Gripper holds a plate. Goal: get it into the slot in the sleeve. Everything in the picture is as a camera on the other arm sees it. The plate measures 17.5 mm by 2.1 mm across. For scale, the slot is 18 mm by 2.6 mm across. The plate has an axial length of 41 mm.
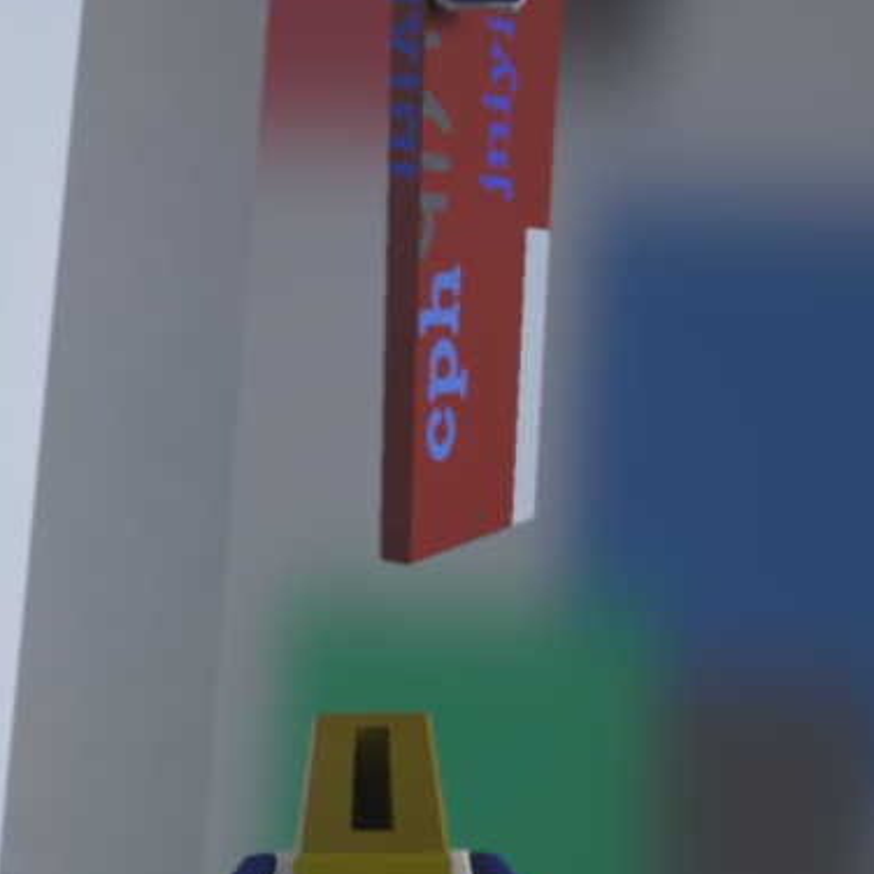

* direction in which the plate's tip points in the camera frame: [-0.02, 0.97, 0.24]
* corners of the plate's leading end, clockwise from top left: [379, 561], [506, 515], [533, 519], [410, 566]
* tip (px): [463, 538]

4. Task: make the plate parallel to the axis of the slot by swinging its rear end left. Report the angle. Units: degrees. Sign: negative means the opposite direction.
2

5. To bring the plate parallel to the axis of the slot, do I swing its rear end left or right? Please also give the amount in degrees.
left, 2°
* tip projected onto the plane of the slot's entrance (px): [460, 773]
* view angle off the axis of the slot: 67°
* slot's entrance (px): [371, 772]
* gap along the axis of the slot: 16.3 mm
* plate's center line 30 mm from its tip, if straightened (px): [469, 40]

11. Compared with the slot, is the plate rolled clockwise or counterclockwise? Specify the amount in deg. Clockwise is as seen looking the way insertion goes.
clockwise, 32°

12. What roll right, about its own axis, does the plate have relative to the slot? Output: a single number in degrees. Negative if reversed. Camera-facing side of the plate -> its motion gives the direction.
-32
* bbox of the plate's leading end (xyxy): [379, 515, 533, 566]

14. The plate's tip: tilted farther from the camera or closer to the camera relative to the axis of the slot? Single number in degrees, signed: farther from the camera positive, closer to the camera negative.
1
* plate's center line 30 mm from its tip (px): [483, 39]
